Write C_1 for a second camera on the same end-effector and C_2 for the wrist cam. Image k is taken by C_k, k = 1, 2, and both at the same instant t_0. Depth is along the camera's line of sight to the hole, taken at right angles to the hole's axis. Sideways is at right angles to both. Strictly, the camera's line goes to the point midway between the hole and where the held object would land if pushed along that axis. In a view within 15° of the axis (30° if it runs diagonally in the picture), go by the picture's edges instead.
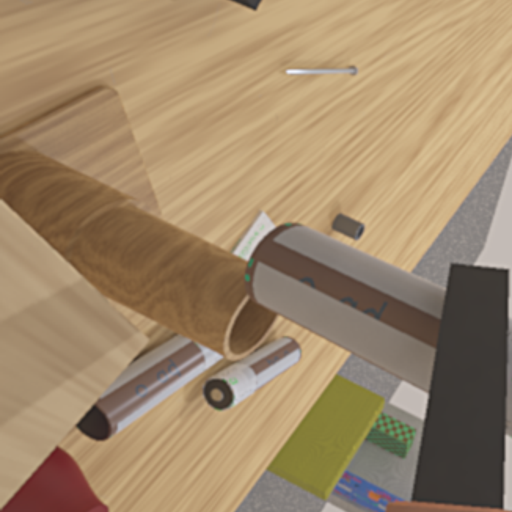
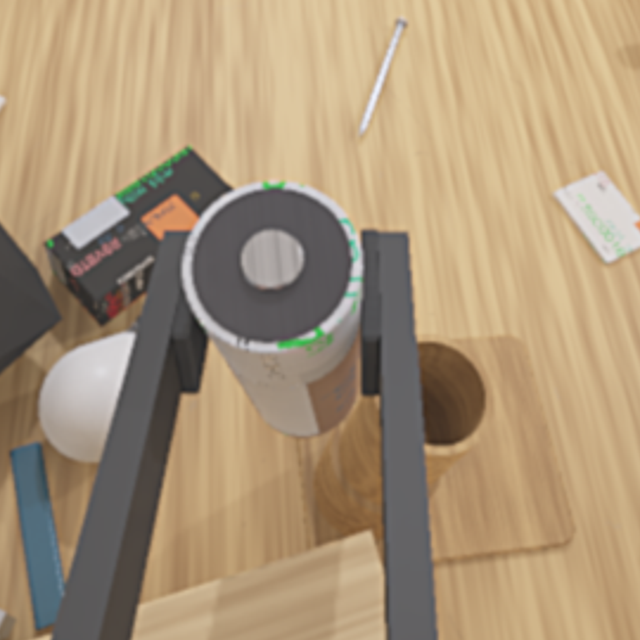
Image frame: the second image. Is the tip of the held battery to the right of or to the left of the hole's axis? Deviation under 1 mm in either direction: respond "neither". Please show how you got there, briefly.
Tip at [304, 380], hole at [434, 392]
Gap along the axis ≈ 8.9 mm
Pushed straight in, it lands at [299, 395]
Its miss has a component of 116.3 px left
Scale that way ≈ 5.01 px/mm
Offset = 116.3 / 5.01 = 23.2 mm
So: Left

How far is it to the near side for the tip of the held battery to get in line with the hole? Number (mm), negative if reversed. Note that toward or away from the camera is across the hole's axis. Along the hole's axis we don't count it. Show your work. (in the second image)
The second image: tip at [304, 380], hole at [434, 392]
The first image: tip at [279, 263], hole at [257, 317]
Let g be the gap along the axis, d the offset away from the second image's camera, and s the offset to the right in the second image
s ≈ -23.2 mm
In the second image it looks -14.2 mm out along the axis: 0.4 g + 0.9 d + 0.15 s = -14.2
In the first image it looks -2.2 mm out along the axis: 0.91 g + 0.37 d + 0.19 s = -2.2
Solving: g = 8.9 mm, d = -15.9 mm
So: -15.9

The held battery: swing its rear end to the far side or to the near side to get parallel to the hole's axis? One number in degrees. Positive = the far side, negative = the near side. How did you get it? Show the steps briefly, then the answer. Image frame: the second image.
Tip at [304, 380]
50 mm back along its center line: [284, 309]
If it were straight, that would be at [346, 263]
The difference has a component of 67.1 px to the near side
At about 6.51 px/mm, that's 67.1 / 6.51 = 10.3 mm
Its rear end leans asin(10.3 / 50) = 12° that way, so its tip points to the far side
So: 12
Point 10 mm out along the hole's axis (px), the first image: [289, 333]
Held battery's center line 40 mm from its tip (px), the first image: [421, 332]
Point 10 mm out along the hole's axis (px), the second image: [447, 375]
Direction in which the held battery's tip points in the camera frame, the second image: [0.03, 0.46, 0.89]
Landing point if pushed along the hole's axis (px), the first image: [247, 247]

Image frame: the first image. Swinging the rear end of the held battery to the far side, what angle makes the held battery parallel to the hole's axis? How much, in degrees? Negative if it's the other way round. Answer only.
13

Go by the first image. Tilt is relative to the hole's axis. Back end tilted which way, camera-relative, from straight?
Toward the camera.
